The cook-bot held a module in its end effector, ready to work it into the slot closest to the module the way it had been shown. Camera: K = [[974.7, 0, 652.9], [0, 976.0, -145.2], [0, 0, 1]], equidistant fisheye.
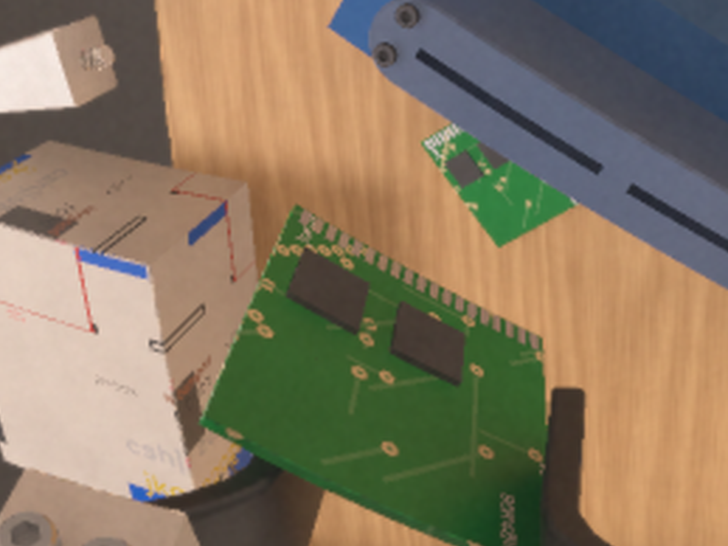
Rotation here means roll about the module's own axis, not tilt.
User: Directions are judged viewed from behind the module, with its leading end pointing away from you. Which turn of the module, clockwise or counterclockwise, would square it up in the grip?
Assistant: Counterclockwise
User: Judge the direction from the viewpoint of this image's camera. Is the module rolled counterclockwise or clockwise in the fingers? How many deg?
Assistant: 30.6° clockwise
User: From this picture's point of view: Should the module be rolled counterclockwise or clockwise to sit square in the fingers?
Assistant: Counterclockwise
